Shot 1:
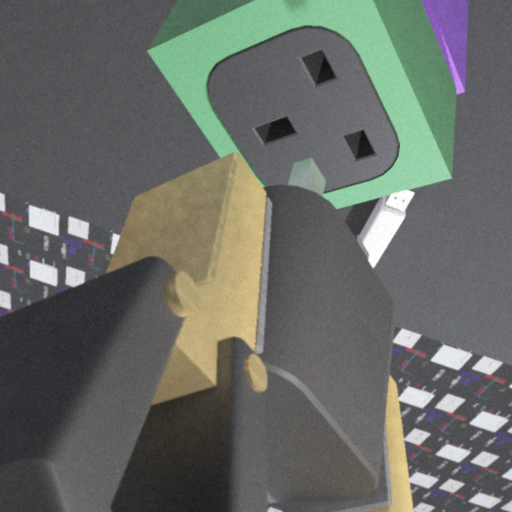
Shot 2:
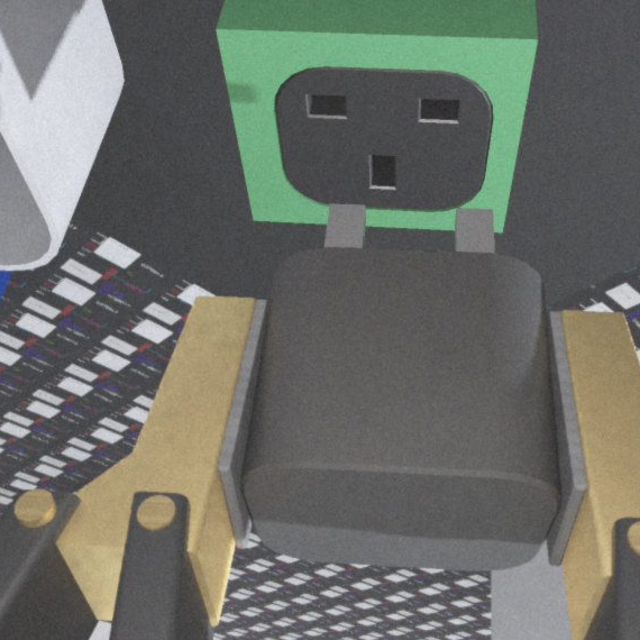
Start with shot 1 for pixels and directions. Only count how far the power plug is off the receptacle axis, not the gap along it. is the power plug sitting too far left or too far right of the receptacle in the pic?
too far right
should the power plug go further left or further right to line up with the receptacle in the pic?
further left
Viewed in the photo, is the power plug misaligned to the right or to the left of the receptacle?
Right
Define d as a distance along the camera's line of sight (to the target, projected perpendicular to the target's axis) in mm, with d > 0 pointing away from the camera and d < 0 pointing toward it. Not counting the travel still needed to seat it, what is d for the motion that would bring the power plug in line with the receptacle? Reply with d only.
-5.5
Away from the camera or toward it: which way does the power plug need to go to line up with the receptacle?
toward
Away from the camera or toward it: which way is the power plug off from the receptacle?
away
